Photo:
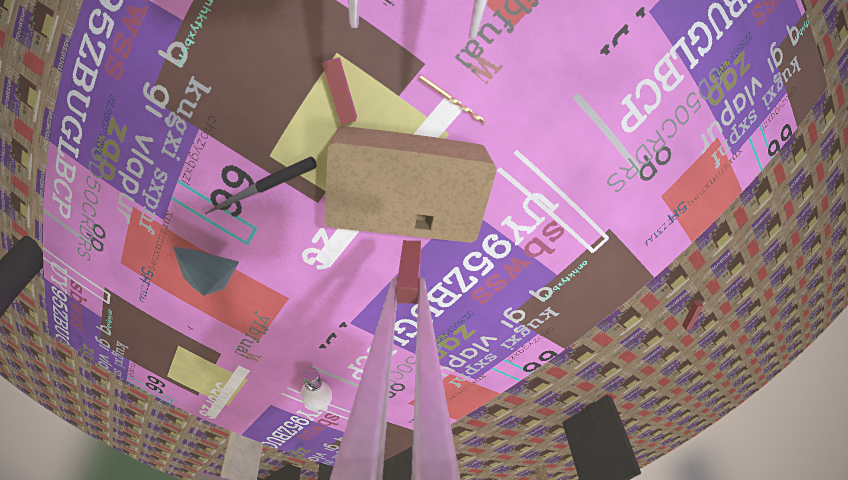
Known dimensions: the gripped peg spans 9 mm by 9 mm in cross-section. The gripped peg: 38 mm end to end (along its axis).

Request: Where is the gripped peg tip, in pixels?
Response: [412, 247]
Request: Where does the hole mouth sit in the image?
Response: [424, 222]
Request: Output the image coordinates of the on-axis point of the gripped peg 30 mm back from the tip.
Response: [408, 284]
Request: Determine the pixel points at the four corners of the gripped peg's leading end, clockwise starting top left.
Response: [403, 239], [421, 240], [420, 255], [403, 254]
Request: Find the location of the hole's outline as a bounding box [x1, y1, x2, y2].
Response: [414, 214, 433, 230]
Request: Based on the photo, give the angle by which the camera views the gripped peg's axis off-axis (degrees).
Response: 33.3°
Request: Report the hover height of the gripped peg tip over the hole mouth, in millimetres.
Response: 35.0 mm
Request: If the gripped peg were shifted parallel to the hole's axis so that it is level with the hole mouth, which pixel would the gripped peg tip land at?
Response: [410, 212]
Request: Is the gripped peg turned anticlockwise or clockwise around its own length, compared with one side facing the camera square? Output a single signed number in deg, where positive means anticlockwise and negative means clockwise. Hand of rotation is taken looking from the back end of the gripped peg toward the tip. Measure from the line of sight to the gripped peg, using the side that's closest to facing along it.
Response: 5.5
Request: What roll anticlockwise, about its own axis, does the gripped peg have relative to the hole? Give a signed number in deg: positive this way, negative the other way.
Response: 9.0
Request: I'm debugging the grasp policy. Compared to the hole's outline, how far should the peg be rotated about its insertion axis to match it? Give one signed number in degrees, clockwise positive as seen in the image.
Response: 9.0°
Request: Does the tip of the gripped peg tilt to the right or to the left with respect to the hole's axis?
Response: right
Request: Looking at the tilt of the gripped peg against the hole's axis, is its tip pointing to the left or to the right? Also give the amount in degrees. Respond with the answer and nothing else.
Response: right, 5.0°
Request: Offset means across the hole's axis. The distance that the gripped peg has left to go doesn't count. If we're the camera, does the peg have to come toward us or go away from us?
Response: away from us
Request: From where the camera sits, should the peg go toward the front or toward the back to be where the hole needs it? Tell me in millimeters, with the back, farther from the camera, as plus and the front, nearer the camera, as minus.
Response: +7.9 mm
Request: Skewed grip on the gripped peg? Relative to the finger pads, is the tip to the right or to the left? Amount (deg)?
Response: right, 1.1°
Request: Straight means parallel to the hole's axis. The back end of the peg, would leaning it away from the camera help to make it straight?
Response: Yes
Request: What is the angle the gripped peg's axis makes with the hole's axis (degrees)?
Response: 5.9°
